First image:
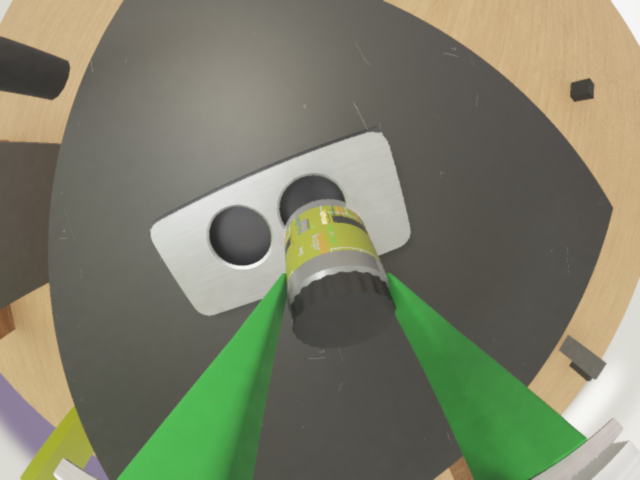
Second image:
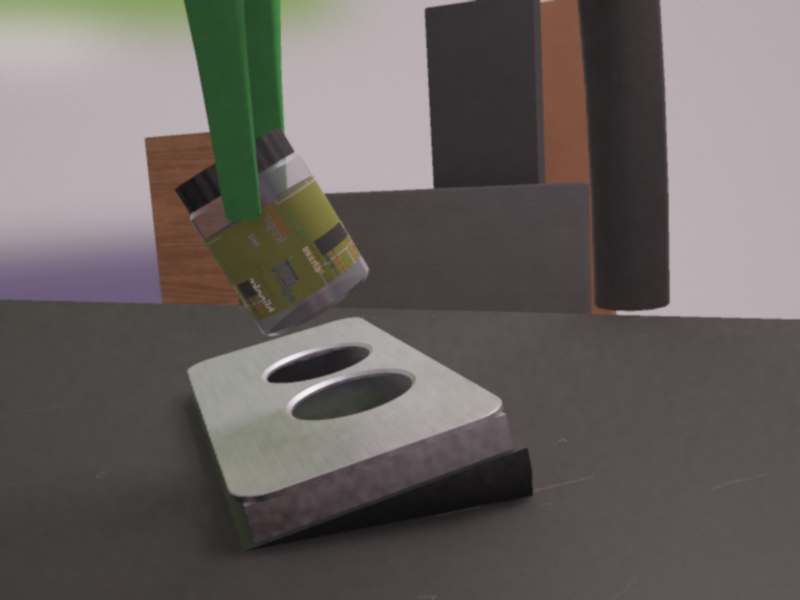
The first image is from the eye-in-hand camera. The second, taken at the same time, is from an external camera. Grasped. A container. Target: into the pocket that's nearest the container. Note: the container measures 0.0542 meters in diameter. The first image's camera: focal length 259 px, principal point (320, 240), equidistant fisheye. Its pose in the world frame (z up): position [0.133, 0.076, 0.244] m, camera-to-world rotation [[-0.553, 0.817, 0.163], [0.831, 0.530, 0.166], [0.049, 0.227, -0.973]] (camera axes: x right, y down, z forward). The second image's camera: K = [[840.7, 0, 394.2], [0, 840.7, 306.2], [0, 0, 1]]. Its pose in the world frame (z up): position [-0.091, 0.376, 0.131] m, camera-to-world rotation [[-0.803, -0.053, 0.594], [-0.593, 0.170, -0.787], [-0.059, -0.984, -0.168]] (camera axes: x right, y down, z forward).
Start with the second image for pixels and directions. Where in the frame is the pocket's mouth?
(350, 392)

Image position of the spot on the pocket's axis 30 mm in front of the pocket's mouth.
(334, 330)

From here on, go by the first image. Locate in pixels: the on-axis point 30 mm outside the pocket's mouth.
(316, 220)

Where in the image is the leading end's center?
(324, 232)

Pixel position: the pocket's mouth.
(313, 209)

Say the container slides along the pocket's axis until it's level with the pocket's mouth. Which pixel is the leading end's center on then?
(317, 213)

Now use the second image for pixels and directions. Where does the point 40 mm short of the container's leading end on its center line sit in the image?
(269, 225)

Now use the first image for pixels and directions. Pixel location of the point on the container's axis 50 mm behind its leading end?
(337, 288)

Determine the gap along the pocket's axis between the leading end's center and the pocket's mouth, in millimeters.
44 mm

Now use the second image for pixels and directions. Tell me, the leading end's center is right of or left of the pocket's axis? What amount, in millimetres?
Left, 4 mm

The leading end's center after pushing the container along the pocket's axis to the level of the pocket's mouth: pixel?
(342, 397)

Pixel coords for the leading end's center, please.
(317, 304)

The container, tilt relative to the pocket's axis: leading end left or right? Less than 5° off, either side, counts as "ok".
Right

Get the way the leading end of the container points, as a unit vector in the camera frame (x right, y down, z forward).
[0.50, 0.84, 0.21]

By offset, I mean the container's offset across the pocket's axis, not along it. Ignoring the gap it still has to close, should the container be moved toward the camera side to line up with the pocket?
No

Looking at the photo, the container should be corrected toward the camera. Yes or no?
No

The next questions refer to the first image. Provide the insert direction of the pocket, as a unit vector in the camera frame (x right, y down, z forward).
[-0.11, -0.39, 0.92]
